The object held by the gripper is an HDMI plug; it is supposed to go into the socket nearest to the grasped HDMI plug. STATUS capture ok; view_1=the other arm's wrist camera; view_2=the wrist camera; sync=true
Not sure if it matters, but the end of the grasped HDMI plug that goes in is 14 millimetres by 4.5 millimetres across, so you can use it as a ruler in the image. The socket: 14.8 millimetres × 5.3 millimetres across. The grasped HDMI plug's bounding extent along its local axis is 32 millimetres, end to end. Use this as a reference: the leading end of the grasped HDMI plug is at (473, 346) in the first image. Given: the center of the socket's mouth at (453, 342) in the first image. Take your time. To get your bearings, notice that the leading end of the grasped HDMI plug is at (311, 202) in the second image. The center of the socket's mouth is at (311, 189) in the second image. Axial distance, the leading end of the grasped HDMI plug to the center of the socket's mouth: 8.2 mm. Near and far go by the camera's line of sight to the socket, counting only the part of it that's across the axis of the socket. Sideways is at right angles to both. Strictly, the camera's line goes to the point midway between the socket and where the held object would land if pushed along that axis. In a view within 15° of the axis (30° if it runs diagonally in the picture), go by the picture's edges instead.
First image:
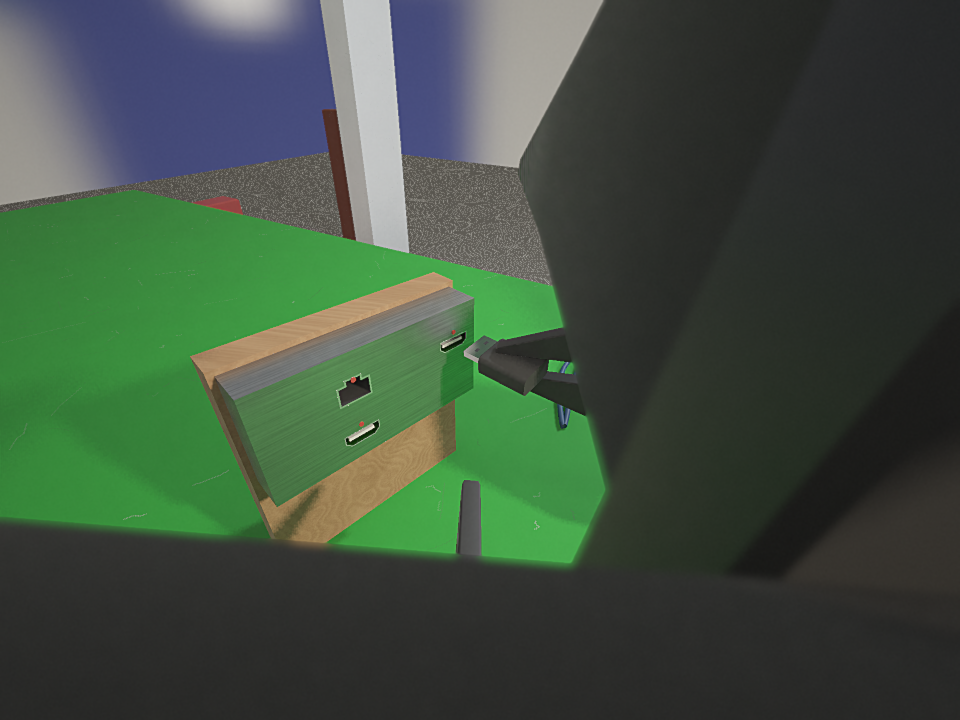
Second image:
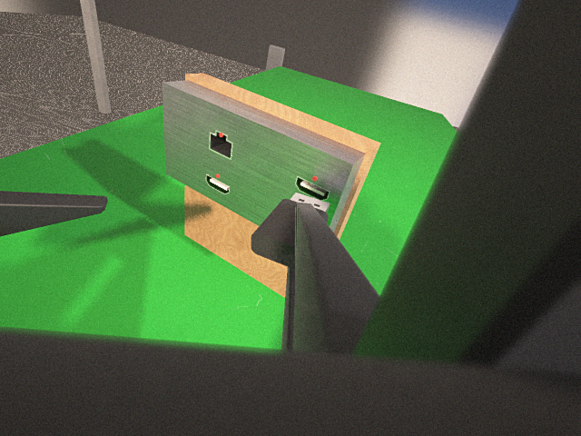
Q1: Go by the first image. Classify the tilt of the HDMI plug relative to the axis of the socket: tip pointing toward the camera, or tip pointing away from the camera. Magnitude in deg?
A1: Toward, 7°

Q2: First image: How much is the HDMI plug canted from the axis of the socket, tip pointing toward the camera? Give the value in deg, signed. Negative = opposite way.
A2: 7

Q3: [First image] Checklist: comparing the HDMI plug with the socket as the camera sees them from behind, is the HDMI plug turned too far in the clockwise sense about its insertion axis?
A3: No

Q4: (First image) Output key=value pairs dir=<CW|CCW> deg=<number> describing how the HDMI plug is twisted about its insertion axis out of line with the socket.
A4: dir=CCW deg=5

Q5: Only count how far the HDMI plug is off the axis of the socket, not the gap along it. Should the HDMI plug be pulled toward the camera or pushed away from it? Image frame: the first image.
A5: pulled

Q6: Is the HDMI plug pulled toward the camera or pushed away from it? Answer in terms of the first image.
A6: pushed

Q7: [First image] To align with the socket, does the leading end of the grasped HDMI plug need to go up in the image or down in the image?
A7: Down

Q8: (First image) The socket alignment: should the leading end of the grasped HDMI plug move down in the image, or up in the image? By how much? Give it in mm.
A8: Down, 3 mm
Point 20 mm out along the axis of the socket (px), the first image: (486, 361)
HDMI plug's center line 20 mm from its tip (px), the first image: (512, 365)
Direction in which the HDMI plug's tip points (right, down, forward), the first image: [-0.79, -0.40, 0.46]
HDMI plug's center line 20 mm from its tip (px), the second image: (292, 230)
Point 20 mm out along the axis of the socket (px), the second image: (287, 209)
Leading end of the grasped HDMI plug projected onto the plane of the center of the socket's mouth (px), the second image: (320, 194)
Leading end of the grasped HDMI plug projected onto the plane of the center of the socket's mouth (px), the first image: (460, 339)
